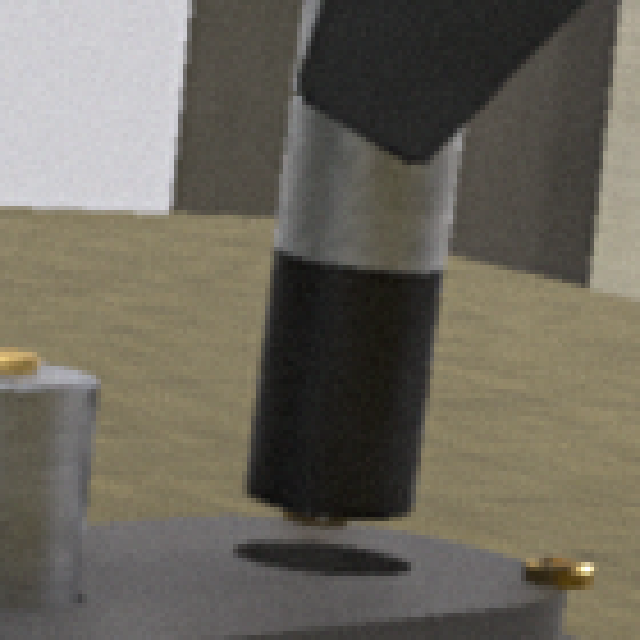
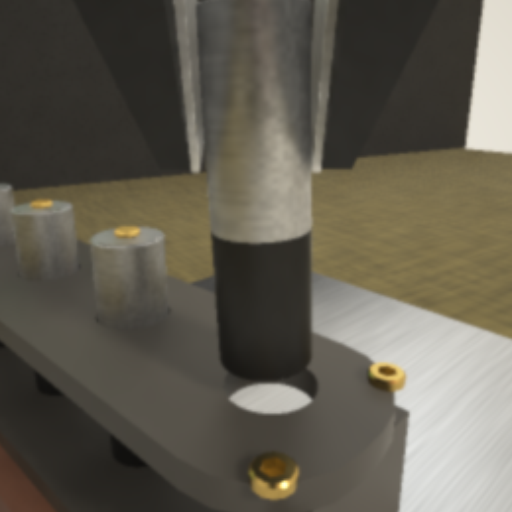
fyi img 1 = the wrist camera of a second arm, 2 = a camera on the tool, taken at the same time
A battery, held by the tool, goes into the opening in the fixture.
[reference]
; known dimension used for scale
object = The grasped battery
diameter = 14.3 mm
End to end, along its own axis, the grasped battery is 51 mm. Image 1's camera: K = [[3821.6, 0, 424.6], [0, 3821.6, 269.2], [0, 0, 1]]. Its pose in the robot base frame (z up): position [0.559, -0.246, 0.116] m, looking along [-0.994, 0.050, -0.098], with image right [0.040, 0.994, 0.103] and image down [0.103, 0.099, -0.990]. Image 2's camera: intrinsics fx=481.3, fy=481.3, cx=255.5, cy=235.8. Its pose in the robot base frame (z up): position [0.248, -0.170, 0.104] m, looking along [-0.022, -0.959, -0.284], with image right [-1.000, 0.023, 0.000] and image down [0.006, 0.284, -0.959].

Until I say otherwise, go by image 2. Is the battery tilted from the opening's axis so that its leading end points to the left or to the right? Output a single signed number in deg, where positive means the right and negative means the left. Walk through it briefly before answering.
Leading end at (265, 356)
30 mm back along its center line: (258, 163)
If it were straight, that would be at (267, 162)
The difference has a component of 8.2 px to the left
At about 7.31 px/mm, that's 8.2 / 7.31 = 1.1 mm
Its tail end leans asin(1.1 / 30) = 2° that way, so its leading end points to the right
=> 2

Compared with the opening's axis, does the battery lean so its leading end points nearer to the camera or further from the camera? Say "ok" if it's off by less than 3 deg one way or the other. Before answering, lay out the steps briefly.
If it were straight, the battery would be seen about 60° from end-on
It's seen about 58° from end-on
Its tail end leans 60 - 58 = 2° nearer to the camera, so its leading end points further from the camera
=> ok
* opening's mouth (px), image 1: (322, 558)
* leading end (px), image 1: (328, 503)
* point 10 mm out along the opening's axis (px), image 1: (334, 440)
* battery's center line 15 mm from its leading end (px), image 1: (350, 326)
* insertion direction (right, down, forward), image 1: [-0.10, 0.99, 0.10]
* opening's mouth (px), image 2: (270, 383)
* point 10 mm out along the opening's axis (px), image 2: (271, 325)
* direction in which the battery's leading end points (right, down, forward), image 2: [0.04, 0.95, 0.30]
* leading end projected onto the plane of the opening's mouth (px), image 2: (265, 383)
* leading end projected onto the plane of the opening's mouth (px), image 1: (322, 560)

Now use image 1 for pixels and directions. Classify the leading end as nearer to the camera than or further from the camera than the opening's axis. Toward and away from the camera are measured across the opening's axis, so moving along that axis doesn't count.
nearer

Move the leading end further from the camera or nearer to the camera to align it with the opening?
further

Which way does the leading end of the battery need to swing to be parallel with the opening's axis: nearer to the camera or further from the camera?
nearer

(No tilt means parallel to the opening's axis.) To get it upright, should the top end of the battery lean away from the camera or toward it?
away
